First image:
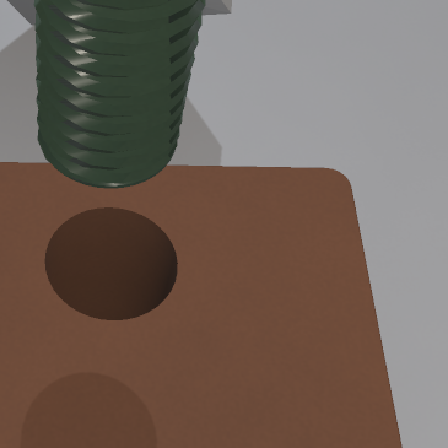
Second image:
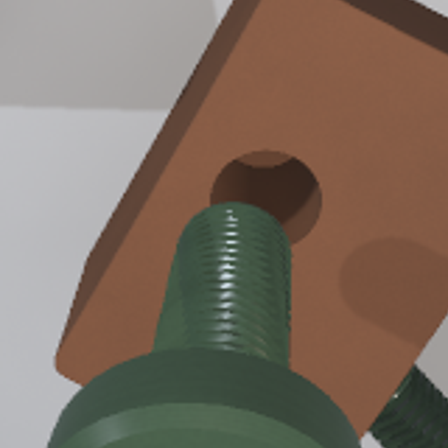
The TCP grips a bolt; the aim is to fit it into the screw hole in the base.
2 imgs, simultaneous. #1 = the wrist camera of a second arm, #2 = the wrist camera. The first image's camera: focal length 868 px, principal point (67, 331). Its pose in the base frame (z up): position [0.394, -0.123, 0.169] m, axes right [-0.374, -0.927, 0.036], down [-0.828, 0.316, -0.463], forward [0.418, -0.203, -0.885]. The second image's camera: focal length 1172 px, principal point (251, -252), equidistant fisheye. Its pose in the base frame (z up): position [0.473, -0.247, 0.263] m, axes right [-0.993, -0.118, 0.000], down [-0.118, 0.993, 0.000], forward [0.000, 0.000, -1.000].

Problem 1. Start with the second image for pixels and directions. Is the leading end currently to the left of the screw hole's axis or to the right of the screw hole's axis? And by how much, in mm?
left, 5.8 mm
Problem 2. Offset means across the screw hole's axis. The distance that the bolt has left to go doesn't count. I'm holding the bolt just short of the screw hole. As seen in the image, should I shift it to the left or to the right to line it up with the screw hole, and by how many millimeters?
To the right, 5.8 mm
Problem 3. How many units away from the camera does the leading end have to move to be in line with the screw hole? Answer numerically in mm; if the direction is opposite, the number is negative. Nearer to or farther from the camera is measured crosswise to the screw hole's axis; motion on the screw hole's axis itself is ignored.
+0.5
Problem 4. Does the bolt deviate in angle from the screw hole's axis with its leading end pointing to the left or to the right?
right
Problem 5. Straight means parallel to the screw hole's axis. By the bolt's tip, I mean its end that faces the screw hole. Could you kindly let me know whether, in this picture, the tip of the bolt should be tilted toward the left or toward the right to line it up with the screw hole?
The tip should be tilted toward the left.
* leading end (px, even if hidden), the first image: (107, 136)
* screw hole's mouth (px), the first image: (111, 262)
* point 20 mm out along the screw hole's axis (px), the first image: (122, 186)
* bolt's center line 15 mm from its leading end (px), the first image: (114, 54)
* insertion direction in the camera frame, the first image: [-0.04, 0.46, 0.89]
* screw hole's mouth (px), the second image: (266, 201)
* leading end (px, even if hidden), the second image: (234, 250)
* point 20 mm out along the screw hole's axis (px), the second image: (267, 243)
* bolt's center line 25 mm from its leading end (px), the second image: (225, 316)
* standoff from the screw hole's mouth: 24.3 mm
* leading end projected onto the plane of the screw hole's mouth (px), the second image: (235, 199)
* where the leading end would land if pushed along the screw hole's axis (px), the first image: (96, 234)
